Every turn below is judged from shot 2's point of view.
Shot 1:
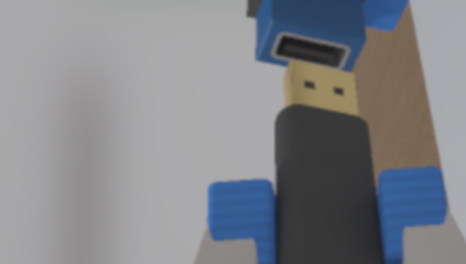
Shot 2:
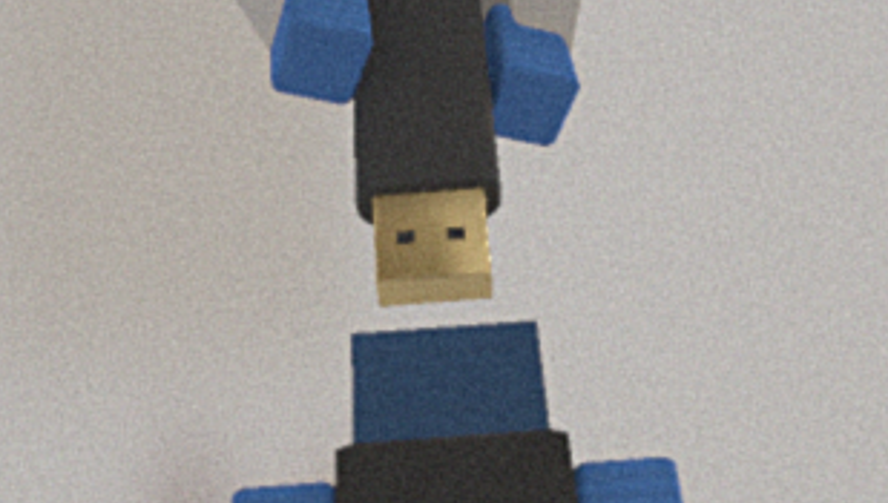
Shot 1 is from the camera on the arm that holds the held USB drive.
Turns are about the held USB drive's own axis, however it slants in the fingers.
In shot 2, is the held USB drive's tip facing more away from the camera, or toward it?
toward
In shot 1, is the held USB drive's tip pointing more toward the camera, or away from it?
away
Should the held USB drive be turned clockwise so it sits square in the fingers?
yes
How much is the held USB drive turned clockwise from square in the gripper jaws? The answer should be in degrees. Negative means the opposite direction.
-22
